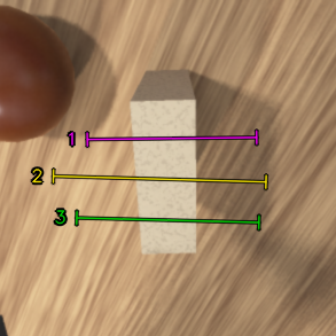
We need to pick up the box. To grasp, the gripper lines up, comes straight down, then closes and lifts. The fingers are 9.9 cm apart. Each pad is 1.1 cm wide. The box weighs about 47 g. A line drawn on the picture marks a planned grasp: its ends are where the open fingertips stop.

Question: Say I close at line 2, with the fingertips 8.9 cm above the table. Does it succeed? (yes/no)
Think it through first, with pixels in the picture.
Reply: Open fingertips: (53, 176) and (266, 181)
Way in: clear.
The fingers overlap it by 1.0 cm from their tips.
Width at the pads: 2.6 cm
Once gripped, the pads press on it head-on.
Weight: about 47 g
Center of mass: (167, 149), 0.2 cm horizontally from the middle of where it's gripped
The pads can hold that.
Answer: yes
